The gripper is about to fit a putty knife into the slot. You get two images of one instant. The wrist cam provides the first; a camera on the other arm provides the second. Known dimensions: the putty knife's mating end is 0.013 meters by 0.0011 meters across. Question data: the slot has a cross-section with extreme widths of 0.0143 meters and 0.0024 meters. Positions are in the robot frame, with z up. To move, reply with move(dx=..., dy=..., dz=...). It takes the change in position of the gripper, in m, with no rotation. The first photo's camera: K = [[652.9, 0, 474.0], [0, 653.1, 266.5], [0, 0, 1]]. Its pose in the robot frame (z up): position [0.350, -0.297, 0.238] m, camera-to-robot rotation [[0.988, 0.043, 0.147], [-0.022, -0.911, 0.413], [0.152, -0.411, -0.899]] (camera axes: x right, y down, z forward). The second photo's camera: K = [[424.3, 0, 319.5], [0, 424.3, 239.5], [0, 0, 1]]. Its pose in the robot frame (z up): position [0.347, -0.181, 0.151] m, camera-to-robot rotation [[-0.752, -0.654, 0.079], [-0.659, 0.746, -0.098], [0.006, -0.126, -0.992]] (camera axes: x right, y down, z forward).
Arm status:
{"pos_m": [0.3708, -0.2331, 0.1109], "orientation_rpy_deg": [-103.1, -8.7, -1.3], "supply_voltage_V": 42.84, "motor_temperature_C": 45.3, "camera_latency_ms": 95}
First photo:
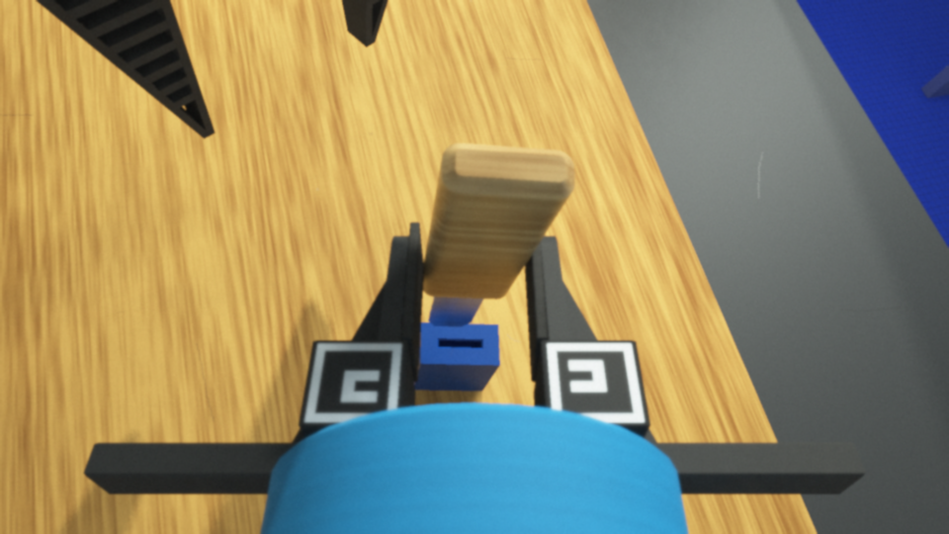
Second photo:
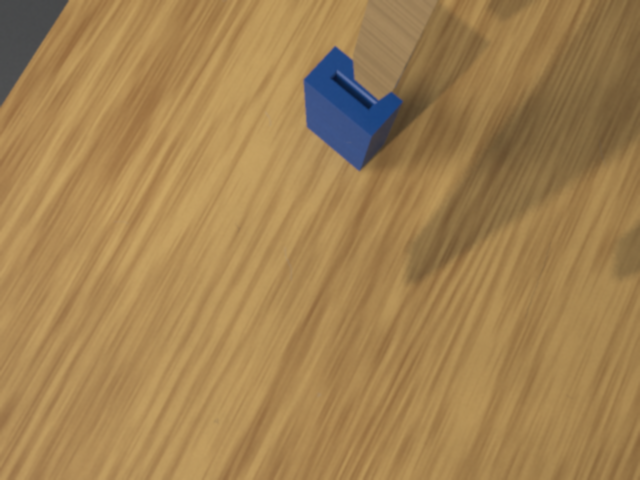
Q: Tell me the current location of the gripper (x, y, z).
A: [0.3708, -0.2331, 0.1109]
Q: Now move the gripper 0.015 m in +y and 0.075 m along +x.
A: move(dx=0.0750, dy=0.0150, dz=0.0000)
